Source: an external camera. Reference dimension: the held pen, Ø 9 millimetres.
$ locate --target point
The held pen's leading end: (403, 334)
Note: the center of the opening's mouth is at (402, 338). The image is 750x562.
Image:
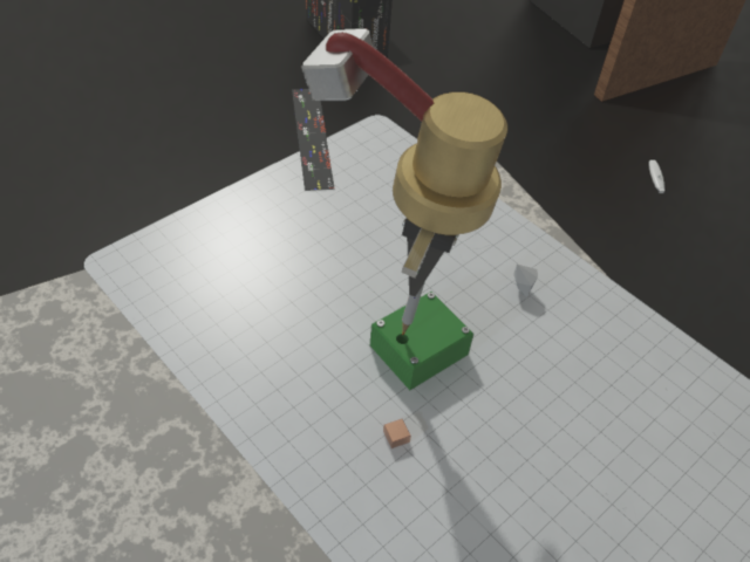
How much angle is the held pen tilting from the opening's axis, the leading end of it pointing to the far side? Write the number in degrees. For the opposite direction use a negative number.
2

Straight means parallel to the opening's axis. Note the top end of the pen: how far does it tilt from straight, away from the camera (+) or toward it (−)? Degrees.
-2°

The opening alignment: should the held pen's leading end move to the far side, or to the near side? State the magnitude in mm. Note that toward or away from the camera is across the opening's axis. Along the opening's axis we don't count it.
near side, 2 mm

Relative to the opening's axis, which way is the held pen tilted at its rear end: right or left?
right

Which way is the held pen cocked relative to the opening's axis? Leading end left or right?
left

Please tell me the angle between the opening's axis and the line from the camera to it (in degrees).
37°

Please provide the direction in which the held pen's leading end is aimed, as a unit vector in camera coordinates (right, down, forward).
[-0.14, 0.61, 0.78]

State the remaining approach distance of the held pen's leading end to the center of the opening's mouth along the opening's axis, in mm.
3 mm

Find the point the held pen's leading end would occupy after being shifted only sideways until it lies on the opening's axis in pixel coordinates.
(402, 336)

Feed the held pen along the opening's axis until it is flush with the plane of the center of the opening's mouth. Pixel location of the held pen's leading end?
(402, 336)

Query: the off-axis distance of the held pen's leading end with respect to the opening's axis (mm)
2 mm
